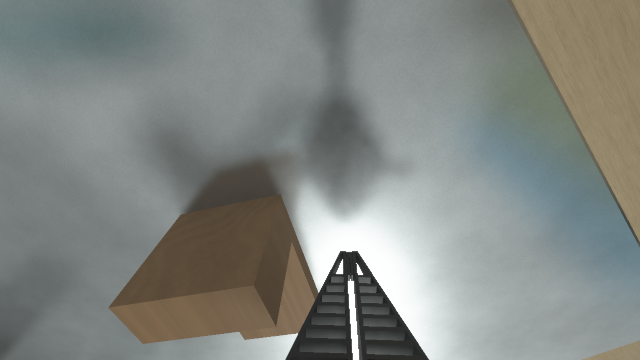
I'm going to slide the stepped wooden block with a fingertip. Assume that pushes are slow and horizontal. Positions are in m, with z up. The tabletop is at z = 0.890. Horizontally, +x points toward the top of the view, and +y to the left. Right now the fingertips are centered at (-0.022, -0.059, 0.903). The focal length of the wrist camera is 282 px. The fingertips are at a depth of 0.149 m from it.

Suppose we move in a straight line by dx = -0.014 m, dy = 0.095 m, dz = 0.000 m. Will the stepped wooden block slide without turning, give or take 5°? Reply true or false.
true

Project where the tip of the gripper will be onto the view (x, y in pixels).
(178, 268)

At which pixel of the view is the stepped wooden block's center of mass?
(240, 273)

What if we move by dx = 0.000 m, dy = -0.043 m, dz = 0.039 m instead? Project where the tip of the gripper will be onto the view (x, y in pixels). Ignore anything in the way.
(459, 325)
